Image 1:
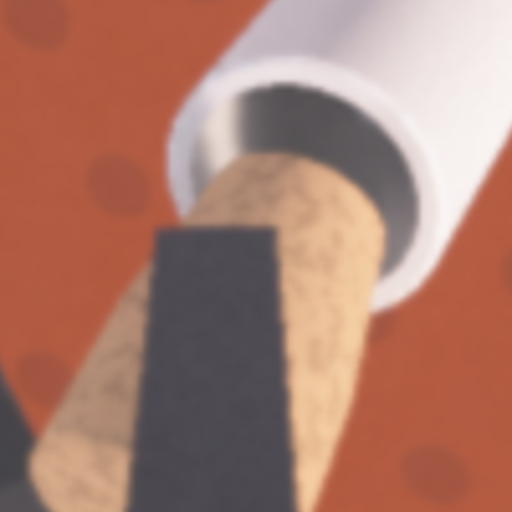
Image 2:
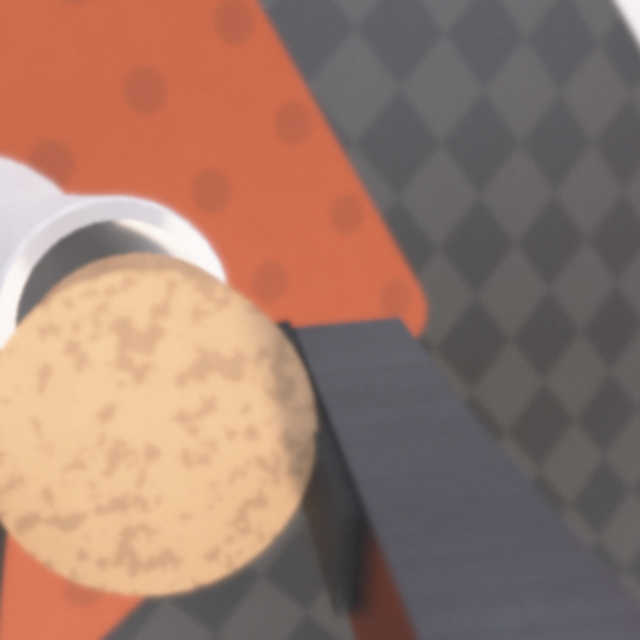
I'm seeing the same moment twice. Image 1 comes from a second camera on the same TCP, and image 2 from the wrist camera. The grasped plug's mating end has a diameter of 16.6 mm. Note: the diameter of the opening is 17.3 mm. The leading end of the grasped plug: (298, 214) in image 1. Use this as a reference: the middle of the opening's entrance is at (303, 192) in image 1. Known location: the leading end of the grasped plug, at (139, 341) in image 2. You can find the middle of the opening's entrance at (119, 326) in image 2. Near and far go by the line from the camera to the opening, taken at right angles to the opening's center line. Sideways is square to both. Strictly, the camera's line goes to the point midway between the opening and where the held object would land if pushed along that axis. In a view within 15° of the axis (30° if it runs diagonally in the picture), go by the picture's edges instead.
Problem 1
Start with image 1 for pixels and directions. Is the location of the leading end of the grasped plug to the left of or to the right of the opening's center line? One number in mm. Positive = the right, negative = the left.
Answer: 0.6
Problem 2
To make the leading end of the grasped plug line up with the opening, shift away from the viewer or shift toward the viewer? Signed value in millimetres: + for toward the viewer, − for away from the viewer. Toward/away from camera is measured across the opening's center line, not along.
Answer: -0.6
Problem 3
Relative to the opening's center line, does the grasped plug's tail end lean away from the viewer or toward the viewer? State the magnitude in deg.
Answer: Away, 19 degrees
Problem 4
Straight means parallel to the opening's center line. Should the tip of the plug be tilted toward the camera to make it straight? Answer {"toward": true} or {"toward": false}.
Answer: {"toward": false}
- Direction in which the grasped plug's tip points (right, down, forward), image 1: [0.35, -0.70, 0.62]
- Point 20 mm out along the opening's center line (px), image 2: (230, 369)
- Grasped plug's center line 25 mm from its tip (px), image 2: (148, 438)
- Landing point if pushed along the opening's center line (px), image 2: (124, 335)
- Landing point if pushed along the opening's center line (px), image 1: (314, 191)
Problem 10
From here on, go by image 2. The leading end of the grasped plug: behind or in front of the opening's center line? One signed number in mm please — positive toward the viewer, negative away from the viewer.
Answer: -0.7
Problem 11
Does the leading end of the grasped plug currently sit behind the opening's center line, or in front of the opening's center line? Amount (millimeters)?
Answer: Behind, 0.7 mm
